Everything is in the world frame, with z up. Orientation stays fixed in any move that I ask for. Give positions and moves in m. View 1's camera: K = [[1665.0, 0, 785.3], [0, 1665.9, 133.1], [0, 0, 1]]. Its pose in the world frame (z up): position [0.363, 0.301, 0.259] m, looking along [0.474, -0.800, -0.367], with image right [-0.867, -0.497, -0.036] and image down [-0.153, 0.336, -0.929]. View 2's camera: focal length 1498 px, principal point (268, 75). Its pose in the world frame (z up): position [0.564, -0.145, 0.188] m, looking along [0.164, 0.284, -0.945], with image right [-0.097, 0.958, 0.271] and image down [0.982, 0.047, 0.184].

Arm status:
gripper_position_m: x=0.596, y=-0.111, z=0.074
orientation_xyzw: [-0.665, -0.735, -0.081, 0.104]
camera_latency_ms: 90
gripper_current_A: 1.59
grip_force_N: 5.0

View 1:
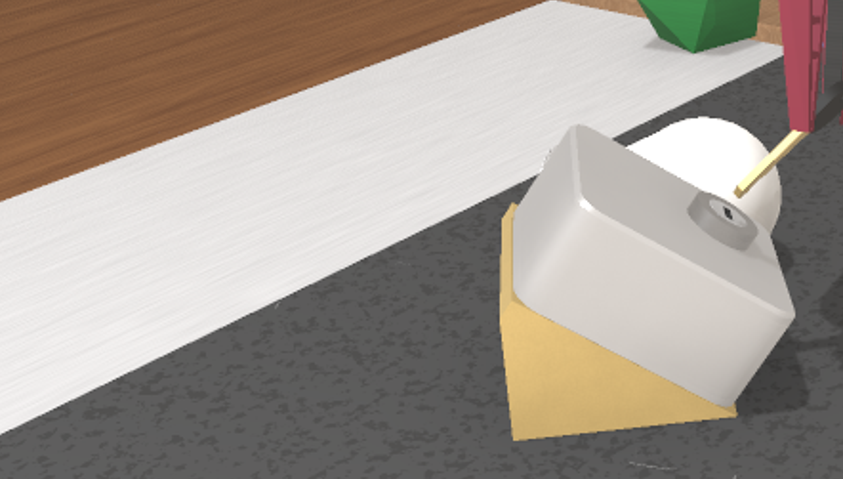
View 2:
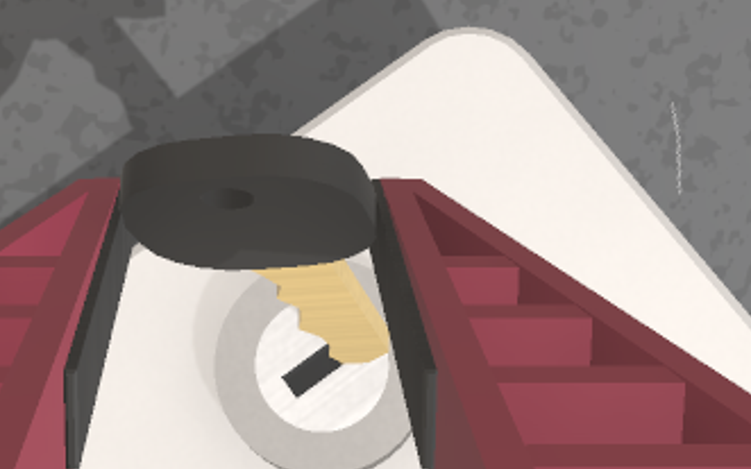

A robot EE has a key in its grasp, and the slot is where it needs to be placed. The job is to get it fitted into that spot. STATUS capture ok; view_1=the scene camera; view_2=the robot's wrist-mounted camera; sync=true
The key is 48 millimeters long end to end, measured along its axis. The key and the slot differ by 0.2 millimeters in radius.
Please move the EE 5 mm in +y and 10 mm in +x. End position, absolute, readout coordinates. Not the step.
x=0.606, y=-0.106, z=0.074
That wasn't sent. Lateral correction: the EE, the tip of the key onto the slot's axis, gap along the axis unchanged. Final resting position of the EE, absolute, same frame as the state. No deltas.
x=0.597, y=-0.115, z=0.073
